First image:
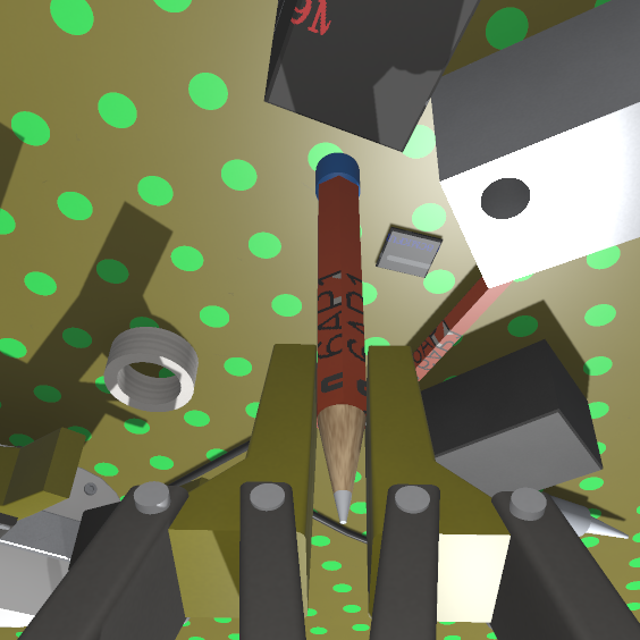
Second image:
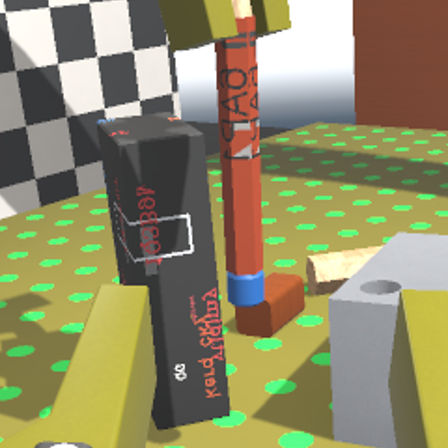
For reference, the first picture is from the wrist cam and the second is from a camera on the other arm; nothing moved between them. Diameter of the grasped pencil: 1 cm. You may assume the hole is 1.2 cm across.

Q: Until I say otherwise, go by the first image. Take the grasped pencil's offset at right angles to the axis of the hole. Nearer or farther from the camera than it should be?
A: nearer

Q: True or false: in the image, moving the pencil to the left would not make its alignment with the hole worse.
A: False

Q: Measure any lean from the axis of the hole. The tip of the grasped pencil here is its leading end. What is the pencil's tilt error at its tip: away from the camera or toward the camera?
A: The tip is off by 1.9° toward the camera.

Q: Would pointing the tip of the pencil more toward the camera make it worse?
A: Yes

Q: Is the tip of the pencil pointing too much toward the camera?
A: Yes
